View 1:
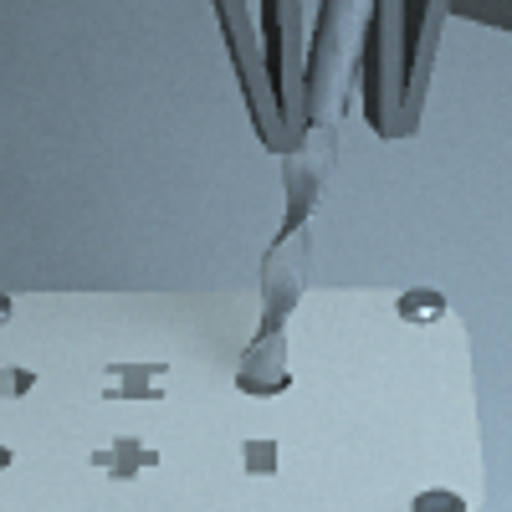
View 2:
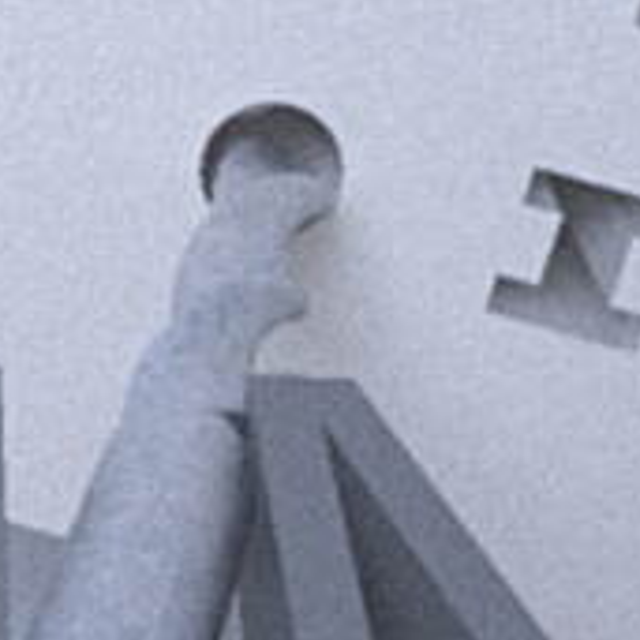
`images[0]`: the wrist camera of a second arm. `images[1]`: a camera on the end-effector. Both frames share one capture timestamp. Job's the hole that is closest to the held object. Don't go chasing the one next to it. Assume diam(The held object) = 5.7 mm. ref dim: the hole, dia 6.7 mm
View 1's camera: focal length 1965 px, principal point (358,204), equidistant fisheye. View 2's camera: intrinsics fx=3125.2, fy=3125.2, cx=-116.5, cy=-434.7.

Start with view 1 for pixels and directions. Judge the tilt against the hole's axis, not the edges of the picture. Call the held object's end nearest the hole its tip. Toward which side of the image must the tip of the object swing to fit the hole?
Right
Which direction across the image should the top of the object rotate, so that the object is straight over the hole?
Left
